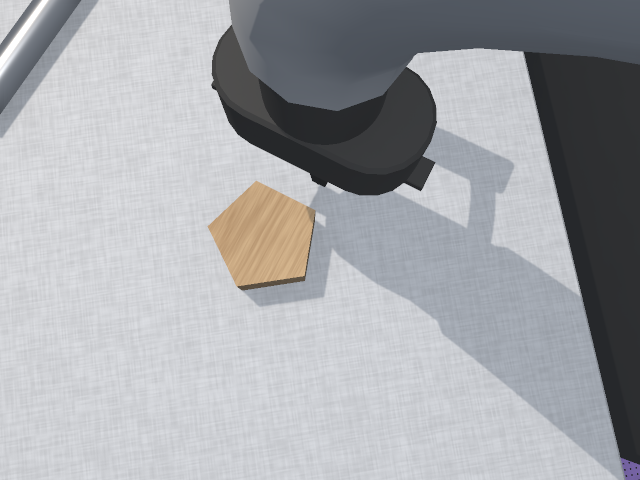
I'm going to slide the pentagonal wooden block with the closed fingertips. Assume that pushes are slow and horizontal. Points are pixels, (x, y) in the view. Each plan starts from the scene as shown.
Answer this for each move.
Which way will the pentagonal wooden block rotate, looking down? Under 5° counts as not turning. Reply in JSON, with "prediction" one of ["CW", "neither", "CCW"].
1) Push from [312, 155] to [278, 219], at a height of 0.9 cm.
{"prediction": "neither"}
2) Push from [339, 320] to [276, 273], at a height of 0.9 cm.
{"prediction": "CW"}
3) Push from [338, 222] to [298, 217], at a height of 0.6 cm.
{"prediction": "CCW"}
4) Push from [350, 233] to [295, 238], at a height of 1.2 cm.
{"prediction": "neither"}
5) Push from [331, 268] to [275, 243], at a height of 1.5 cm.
{"prediction": "neither"}
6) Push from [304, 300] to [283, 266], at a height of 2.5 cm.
{"prediction": "neither"}
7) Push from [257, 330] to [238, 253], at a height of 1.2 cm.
{"prediction": "CW"}
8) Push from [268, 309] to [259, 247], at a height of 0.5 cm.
{"prediction": "CW"}
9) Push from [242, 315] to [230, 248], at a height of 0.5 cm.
{"prediction": "CW"}
